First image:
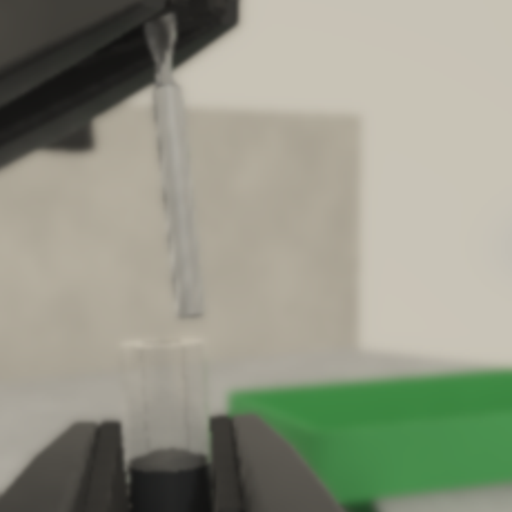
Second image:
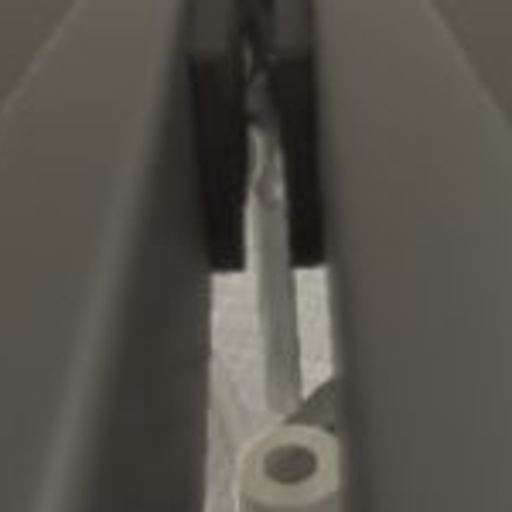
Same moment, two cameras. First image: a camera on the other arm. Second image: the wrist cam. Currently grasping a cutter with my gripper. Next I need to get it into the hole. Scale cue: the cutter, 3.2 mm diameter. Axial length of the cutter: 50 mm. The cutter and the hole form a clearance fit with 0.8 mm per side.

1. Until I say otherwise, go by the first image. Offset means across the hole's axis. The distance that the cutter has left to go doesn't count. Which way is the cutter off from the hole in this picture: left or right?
right

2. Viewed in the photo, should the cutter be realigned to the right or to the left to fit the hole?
Left

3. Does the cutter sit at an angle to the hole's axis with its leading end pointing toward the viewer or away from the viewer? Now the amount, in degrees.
Toward, 2.9°

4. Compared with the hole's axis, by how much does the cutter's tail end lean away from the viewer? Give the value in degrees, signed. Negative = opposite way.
2.9

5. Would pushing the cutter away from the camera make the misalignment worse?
No
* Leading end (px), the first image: x=191, y=318
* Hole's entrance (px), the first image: x=162, y=341
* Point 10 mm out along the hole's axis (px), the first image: x=156, y=246
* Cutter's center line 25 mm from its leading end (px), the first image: x=163, y=57
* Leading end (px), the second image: x=284, y=404
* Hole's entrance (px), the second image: x=290, y=464
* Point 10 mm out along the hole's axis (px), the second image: x=283, y=370
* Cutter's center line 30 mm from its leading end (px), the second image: x=264, y=110
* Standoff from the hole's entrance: 2.6 mm
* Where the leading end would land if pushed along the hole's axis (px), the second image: x=286, y=428
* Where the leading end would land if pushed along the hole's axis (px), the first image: x=192, y=343

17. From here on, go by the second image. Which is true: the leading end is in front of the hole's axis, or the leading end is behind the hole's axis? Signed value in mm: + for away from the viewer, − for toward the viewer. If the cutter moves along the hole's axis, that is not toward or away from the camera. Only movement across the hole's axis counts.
4.4
